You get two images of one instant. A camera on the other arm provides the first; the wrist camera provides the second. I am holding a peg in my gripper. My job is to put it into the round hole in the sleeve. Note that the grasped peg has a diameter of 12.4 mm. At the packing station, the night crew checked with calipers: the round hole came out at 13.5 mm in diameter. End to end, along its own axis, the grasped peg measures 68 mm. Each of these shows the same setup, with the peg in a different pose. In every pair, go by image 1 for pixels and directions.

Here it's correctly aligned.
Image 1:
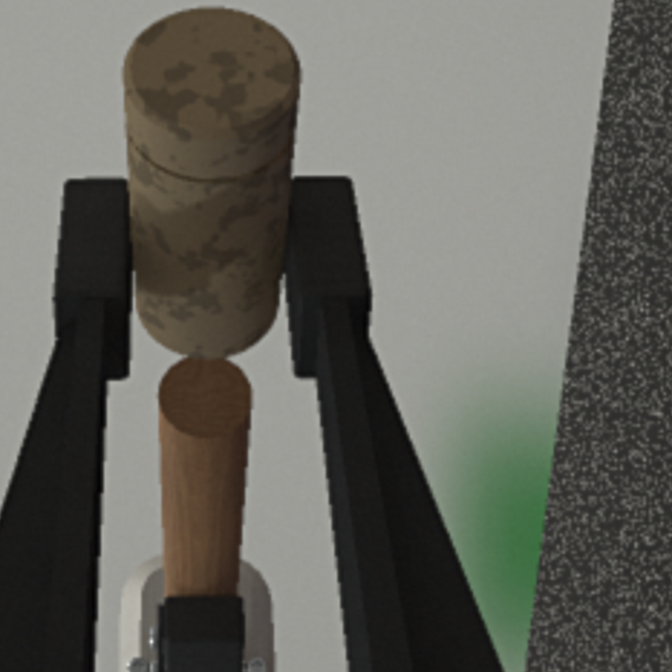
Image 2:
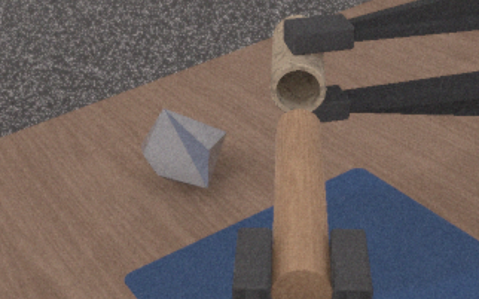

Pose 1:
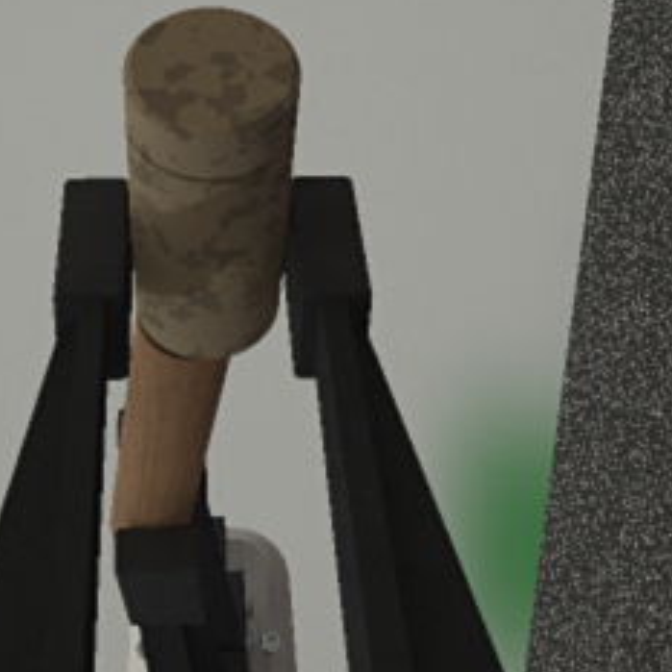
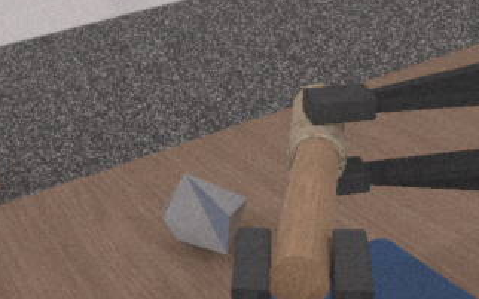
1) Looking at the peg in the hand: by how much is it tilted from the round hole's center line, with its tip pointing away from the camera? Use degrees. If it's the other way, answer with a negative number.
-2
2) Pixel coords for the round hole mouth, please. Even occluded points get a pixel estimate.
[207, 298]
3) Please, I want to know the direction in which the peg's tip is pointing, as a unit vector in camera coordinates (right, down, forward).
[0.07, -0.59, -0.81]

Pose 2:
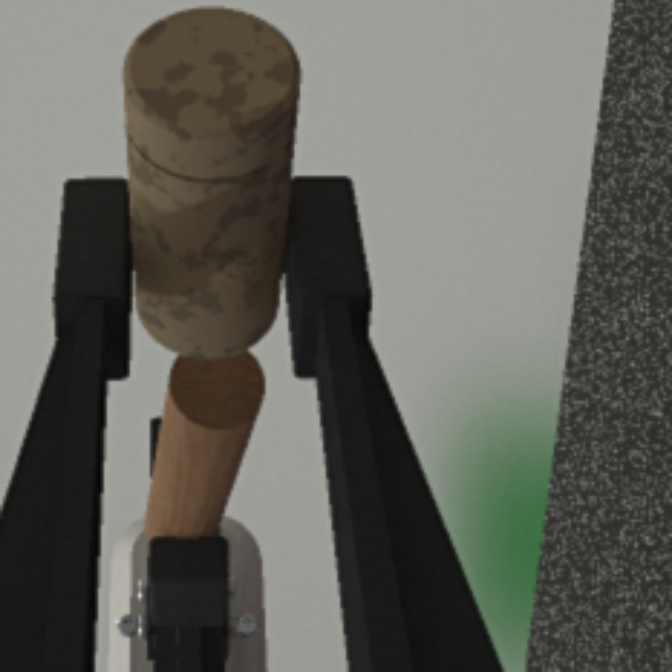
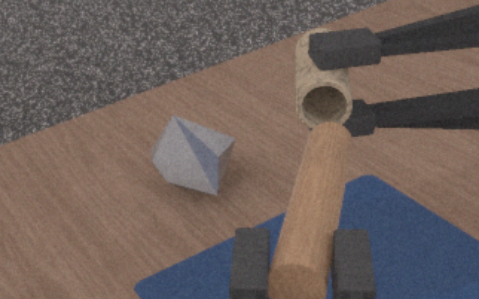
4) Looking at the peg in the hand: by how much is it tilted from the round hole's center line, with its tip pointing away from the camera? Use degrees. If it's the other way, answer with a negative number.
-8
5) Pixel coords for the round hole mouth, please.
[207, 298]
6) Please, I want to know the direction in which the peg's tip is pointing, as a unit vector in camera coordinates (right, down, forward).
[0.05, -0.50, -0.86]
